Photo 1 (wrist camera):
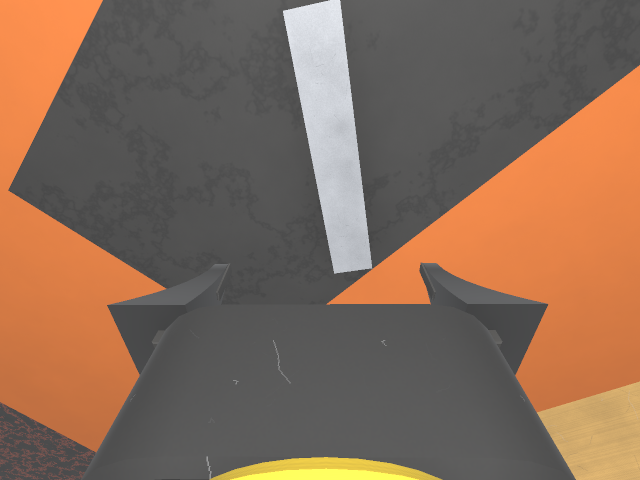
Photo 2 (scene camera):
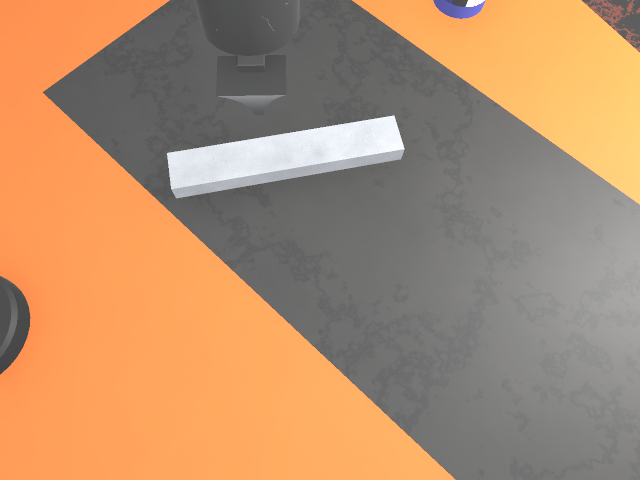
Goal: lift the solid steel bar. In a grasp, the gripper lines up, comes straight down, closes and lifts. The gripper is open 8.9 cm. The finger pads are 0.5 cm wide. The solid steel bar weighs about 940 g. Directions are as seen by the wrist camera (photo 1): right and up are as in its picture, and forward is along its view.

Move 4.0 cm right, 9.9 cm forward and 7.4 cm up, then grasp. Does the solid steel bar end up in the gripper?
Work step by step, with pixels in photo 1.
Open fingertips: (317, 162) and (431, 161)
Their height above the table: 0.7 cm
Way in: a finger hits the solid steel bar at (316, 169).
Answer: No.

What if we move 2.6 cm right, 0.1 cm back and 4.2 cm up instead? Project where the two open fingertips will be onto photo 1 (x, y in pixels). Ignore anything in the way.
(286, 178) and (476, 176)

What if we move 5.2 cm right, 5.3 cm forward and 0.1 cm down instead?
(336, 262) and (476, 261)
